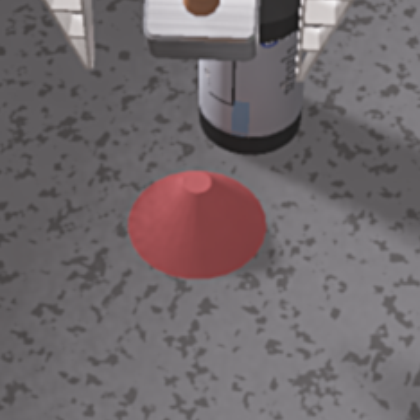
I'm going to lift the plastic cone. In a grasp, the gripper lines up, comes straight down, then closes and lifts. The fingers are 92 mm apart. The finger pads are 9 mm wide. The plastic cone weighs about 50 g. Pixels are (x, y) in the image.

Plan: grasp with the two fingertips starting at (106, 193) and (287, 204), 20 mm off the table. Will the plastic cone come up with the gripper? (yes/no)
no
